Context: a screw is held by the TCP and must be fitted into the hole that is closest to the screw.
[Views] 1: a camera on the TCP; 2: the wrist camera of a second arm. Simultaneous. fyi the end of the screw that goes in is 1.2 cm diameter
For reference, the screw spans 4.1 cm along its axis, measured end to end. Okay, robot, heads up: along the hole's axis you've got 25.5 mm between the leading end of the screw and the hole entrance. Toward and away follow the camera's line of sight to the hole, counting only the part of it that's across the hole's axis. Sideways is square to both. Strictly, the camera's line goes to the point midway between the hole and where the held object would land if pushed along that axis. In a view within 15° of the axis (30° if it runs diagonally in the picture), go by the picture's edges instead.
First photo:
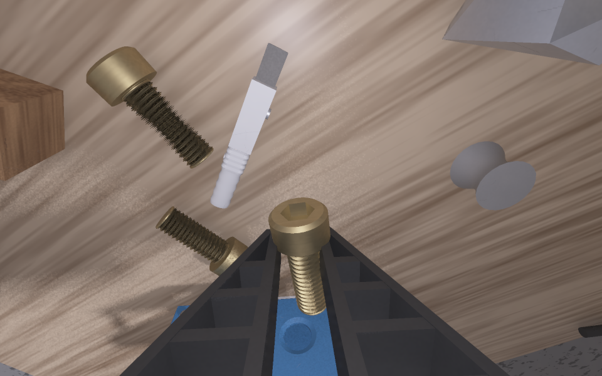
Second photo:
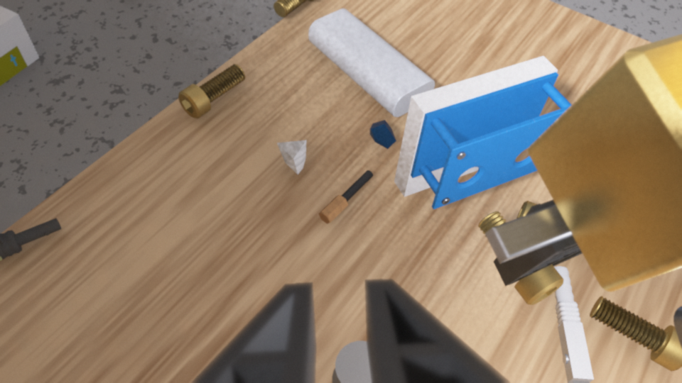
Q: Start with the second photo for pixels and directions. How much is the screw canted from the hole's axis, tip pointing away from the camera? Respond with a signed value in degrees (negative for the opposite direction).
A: -5

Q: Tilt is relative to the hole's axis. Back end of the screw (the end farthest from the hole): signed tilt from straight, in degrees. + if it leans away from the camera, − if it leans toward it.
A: 5°

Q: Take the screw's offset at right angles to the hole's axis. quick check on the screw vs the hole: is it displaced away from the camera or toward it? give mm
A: toward the camera, 6.3 mm

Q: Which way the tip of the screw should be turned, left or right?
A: It should be turned to the right.

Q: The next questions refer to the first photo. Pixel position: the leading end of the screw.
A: (312, 302)

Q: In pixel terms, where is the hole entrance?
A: (297, 334)

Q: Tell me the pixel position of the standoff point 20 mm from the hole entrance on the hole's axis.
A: (294, 305)

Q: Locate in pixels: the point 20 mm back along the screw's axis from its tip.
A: (306, 262)

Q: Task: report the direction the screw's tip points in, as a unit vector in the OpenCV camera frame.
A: [0.14, 0.88, 0.46]

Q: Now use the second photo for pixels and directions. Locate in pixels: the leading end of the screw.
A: (488, 218)

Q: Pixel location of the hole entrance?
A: (470, 177)

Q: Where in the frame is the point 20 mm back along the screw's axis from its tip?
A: (515, 253)

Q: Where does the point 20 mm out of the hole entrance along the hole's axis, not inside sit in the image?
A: (493, 208)

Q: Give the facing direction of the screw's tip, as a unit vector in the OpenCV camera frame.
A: [-0.49, -0.75, 0.45]

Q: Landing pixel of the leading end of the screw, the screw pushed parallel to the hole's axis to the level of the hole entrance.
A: (458, 178)

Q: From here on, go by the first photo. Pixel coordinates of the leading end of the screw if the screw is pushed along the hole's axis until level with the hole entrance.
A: (314, 340)
